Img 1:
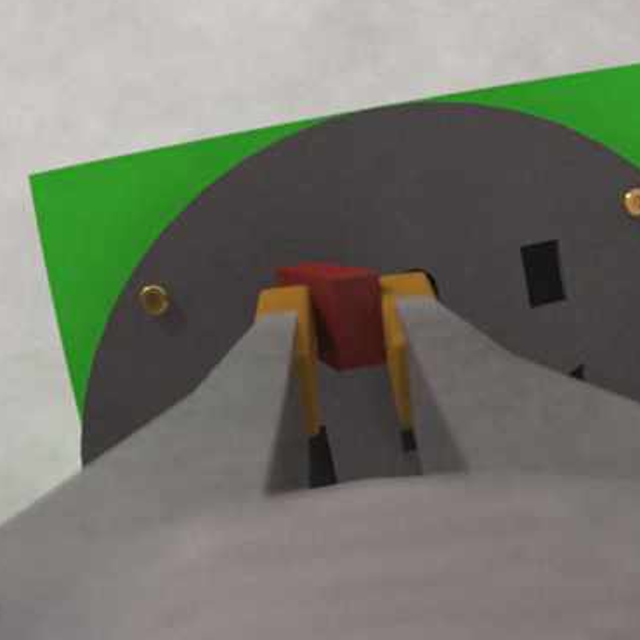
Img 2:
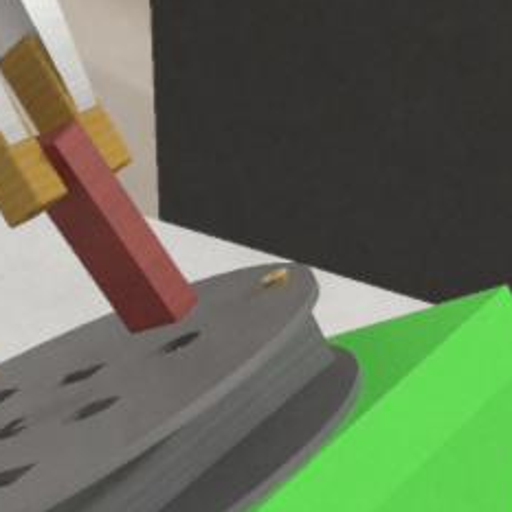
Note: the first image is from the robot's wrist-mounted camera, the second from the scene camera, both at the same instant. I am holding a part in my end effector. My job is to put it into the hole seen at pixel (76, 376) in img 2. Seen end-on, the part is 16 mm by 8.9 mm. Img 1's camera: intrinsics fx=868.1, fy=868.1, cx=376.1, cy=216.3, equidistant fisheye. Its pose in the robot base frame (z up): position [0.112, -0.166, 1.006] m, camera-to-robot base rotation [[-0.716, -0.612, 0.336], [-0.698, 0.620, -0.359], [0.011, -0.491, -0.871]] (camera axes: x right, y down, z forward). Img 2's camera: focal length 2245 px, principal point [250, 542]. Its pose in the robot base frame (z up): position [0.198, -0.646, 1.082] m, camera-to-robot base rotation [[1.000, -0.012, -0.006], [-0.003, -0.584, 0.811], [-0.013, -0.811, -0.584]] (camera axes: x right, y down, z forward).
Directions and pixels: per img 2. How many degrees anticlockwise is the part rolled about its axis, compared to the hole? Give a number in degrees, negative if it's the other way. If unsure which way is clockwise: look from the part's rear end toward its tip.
-4
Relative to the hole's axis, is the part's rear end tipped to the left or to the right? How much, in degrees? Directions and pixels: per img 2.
left, 7°
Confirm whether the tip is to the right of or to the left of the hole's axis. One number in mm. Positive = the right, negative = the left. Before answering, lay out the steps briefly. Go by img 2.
Tip at [165, 317], hole at [76, 376]
Gap along the axis ≈ 8.1 mm
Pushed straight in, it lands at [181, 348]
Its miss has a component of 105.8 px to the right
Scale that way ≈ 4.34 px/mm
Offset = 105.8 / 4.34 = 24.4 mm
Answer: 24.4
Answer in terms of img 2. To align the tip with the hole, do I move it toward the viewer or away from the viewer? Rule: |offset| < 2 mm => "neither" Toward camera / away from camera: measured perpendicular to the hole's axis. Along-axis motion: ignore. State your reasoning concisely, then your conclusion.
Img 2: tip at [165, 317], hole at [76, 376]
Img 1: tip at [299, 300], hole at [313, 461]
Let g be the gap along the axis, d the offset away from img 2's camera, and s the offset to the right in img 2
s ≈ 24.4 mm
In img 2 it looks 2.4 mm out along the axis: 0.98 g + 0.17 d = 2.4
In img 1 it looks 3.3 mm across the axis (right is positive): -0.68 d - 0.73 s = 3.3
Solving: g = 7.8 mm, d = -31.0 mm
Answer: away
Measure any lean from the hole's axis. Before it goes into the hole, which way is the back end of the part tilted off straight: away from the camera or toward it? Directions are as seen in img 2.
The back end is tilted 7° toward the camera.
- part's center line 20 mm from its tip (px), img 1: [320, 308]
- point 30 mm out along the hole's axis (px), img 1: [321, 503]
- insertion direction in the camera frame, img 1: [-0.13, -0.02, 0.99]
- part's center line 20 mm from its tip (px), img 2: [115, 245]
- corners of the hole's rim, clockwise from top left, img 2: [42, 391], [65, 374], [110, 360], [87, 377]
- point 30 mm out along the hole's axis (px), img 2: [16, 264]
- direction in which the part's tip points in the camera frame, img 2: [0.53, 0.75, 0.39]
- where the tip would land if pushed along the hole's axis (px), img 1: [297, 296]
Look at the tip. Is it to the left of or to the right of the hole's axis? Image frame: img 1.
left
